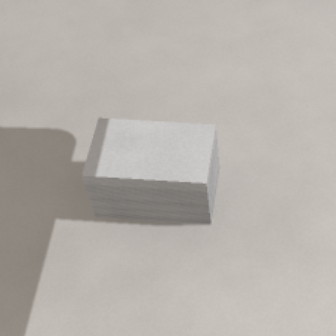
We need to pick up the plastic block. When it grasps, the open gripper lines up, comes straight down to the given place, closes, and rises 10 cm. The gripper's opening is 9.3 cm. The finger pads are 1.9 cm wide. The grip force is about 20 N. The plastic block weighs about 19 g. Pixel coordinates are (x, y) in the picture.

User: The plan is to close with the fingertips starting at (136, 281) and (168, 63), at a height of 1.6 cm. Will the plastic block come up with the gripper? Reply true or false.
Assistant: true
